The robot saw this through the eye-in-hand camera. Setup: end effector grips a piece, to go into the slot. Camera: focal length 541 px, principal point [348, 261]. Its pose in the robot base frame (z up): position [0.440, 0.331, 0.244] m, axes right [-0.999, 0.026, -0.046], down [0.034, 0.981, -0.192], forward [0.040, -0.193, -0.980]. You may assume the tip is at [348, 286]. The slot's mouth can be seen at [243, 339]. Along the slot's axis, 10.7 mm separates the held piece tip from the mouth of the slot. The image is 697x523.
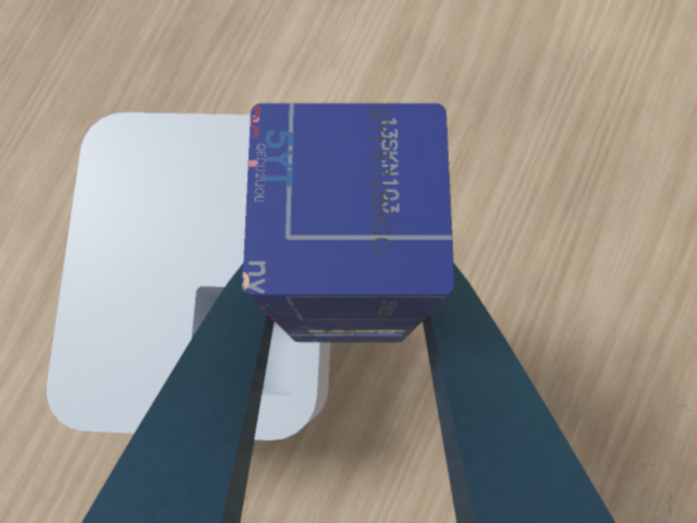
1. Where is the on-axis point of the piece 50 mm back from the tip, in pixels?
[348, 212]
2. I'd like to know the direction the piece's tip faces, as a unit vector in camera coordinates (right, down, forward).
[0.00, 0.24, 0.97]
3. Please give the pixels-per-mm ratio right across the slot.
4.1
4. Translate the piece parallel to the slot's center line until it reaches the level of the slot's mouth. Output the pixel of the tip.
[350, 293]
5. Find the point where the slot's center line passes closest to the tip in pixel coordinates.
[231, 337]
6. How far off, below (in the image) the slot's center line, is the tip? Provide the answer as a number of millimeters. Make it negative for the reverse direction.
-11.0
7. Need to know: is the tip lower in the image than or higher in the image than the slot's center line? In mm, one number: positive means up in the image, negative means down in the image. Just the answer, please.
11.0
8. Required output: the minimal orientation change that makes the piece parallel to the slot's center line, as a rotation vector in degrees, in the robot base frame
[-3, 3, 0]
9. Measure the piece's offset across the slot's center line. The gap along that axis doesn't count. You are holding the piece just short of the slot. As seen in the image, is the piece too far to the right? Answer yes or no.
Yes
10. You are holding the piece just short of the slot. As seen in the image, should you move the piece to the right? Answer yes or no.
No
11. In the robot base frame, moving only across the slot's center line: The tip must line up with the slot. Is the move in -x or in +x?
+x
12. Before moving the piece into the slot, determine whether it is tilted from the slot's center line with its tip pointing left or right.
left
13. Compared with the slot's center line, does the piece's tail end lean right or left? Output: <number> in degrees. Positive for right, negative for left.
3
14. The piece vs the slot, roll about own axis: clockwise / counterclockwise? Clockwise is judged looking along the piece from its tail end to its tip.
counterclockwise
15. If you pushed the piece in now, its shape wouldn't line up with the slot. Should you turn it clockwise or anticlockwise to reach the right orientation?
Turn it clockwise.
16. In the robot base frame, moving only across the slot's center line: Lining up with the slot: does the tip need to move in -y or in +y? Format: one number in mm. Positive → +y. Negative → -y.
10.4
